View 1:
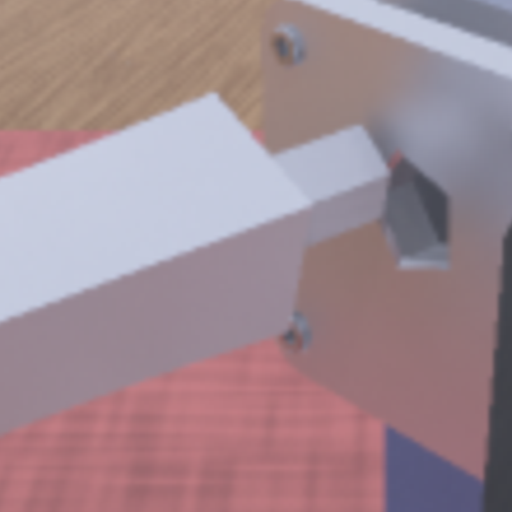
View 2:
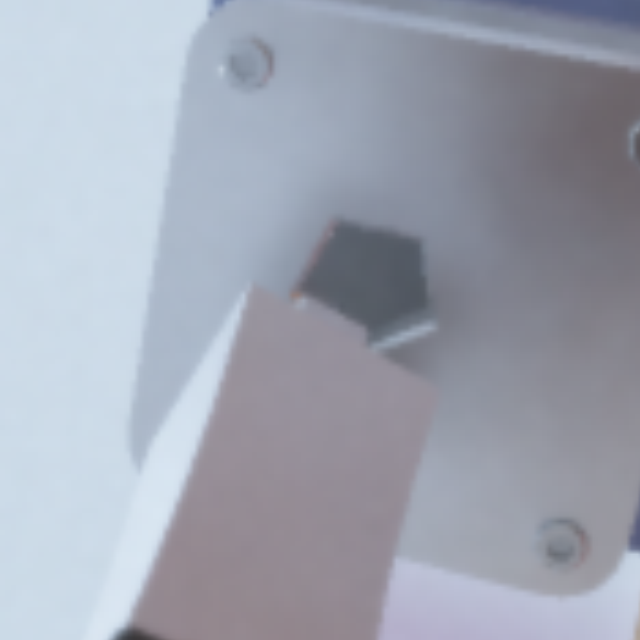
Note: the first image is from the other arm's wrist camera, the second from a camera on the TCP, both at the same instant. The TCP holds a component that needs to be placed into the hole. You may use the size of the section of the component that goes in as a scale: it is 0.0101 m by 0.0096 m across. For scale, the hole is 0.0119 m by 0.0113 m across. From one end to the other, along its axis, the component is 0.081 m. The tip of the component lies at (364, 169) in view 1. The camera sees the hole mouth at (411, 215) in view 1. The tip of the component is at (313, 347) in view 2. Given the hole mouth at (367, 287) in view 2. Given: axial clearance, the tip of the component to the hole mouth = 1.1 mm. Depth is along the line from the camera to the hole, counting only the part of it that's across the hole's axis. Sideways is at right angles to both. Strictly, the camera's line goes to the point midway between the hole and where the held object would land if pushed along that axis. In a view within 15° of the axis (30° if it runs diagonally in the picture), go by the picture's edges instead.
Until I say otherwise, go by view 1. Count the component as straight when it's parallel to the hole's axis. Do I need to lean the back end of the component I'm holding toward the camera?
Yes.

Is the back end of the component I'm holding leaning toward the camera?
No.

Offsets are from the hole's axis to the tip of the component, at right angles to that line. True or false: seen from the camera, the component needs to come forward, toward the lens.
True

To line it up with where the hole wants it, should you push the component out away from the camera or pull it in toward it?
Pull in

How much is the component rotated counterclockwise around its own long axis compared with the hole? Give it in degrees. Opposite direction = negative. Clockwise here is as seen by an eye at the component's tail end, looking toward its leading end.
-20

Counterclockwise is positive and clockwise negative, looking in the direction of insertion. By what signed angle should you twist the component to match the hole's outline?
+20°

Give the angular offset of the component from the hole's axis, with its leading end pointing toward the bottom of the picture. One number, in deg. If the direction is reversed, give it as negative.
0

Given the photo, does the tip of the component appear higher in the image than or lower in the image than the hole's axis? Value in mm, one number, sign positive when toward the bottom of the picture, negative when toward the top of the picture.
-6.2

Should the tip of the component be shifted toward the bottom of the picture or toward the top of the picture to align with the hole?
Down

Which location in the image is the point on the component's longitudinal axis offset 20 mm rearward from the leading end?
(201, 230)

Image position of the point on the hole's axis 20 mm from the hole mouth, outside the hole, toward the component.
(260, 275)

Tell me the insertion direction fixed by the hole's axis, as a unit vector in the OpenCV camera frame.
[0.75, -0.19, 0.64]

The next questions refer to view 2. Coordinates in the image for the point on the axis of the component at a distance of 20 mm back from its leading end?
(281, 452)

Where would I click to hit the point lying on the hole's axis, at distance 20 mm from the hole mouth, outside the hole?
(328, 361)

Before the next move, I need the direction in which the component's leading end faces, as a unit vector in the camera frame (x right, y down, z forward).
[0.28, -0.40, 0.87]

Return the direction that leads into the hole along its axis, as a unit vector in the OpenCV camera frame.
[0.33, -0.29, 0.90]

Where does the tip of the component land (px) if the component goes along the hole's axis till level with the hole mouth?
(315, 343)

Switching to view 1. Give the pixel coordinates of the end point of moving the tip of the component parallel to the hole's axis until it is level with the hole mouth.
(371, 166)
